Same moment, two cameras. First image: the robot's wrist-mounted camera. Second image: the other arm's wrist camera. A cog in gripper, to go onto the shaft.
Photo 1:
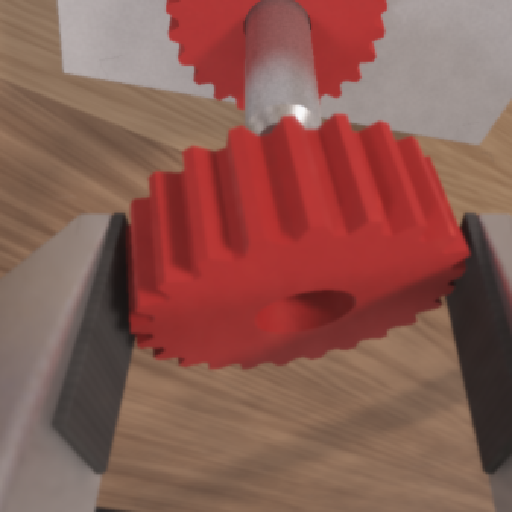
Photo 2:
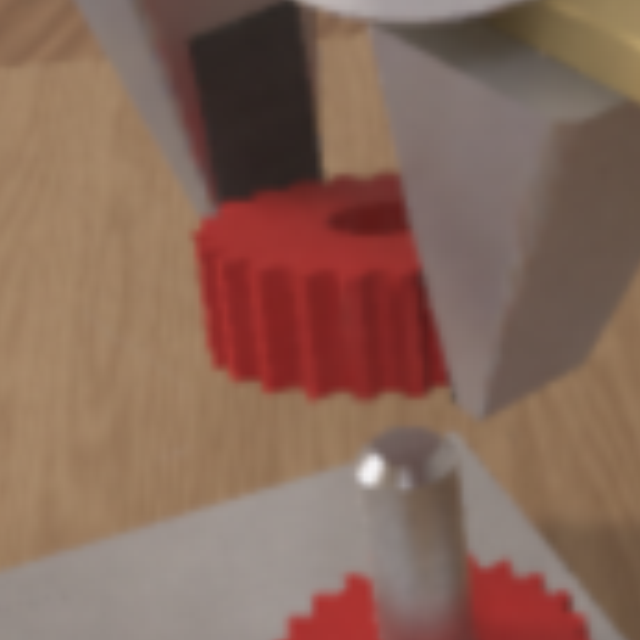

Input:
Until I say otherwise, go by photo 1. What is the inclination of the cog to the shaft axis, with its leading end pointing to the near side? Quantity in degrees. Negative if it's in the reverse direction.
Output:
8
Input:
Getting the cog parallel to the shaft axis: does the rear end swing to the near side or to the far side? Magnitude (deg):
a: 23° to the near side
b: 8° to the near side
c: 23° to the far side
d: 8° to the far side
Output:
b
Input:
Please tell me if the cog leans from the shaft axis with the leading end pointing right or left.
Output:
Left
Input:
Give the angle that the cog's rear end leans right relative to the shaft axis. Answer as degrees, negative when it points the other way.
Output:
8
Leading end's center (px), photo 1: (285,221)
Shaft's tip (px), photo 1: (283,143)
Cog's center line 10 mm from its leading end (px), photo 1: (299,283)
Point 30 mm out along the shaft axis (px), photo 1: (292,304)
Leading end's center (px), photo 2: (394,334)
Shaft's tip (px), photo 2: (404,445)
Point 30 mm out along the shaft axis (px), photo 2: (378,230)
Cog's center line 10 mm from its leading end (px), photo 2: (387,254)
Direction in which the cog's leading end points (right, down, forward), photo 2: [0.03, 0.91, 0.41]
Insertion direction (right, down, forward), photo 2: [0.03, 0.81, 0.59]
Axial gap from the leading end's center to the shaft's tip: 16 mm
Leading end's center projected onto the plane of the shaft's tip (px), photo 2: (407,446)
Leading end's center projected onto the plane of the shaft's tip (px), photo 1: (281,144)
